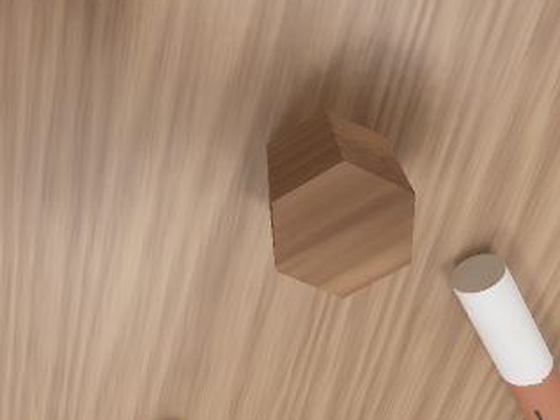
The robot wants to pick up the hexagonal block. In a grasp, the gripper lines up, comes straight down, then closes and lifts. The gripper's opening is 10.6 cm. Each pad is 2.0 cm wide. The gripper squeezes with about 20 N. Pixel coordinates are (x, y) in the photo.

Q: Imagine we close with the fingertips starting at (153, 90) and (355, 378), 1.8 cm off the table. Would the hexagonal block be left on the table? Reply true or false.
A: true
